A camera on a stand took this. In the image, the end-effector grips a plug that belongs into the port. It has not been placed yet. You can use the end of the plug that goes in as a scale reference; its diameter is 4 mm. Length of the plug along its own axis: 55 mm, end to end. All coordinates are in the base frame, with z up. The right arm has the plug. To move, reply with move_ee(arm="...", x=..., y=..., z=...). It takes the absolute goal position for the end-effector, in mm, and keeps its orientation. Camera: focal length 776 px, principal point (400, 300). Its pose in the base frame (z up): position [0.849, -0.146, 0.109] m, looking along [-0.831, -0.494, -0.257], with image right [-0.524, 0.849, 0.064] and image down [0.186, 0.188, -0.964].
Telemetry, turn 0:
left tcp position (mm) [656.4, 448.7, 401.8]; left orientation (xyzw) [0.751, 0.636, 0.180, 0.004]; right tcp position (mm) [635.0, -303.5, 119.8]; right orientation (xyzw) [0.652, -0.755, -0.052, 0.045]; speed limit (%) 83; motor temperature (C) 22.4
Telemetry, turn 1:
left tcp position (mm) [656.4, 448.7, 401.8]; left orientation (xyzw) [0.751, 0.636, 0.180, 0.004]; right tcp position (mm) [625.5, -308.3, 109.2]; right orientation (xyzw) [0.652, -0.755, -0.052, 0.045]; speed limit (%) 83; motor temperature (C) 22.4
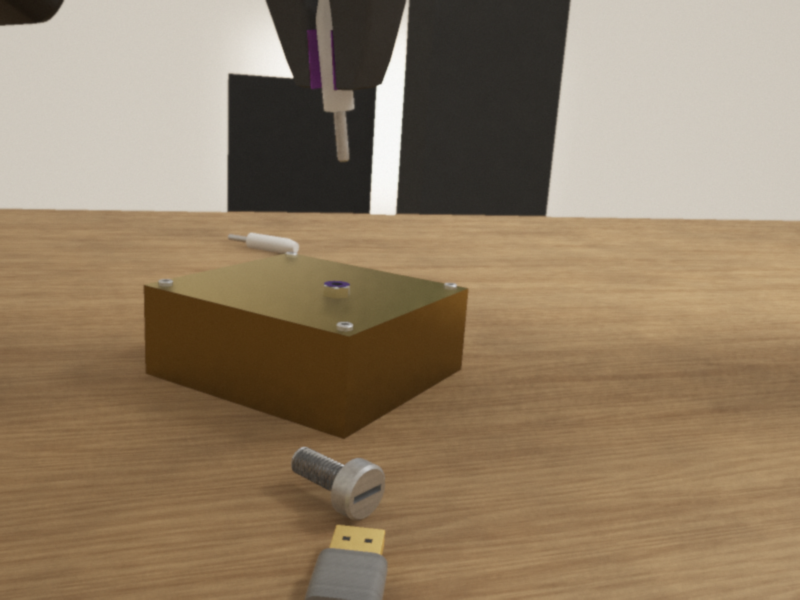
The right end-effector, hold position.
move_ee(arm="right", x=625.5, y=-308.3, z=109.2)
